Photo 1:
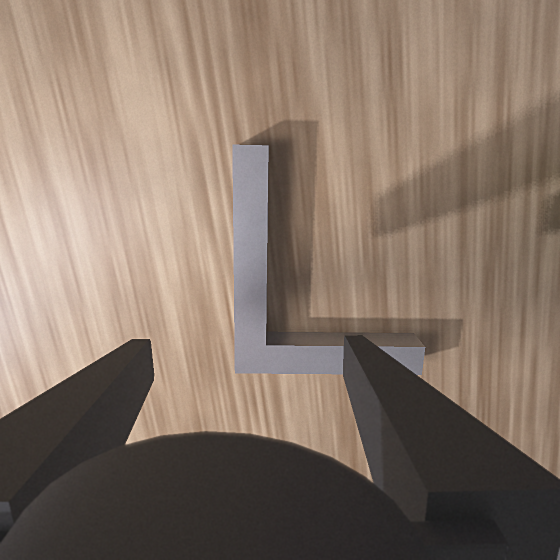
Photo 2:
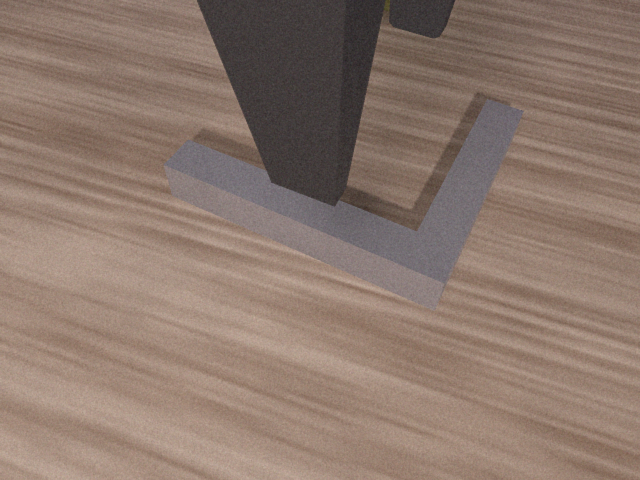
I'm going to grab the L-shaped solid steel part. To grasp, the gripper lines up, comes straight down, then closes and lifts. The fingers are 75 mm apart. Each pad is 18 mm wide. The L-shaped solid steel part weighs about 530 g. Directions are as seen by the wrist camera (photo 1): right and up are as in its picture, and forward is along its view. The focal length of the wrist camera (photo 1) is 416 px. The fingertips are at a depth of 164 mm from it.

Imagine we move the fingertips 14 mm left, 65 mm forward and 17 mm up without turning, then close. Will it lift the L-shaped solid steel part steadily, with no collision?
Yes.

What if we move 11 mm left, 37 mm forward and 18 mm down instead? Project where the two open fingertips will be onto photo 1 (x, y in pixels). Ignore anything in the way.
(152, 381) and (308, 378)

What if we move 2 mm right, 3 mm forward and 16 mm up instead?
(159, 316) and (346, 313)

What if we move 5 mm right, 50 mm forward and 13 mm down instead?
(191, 364) and (337, 361)

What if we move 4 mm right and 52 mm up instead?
(163, 225) and (353, 223)
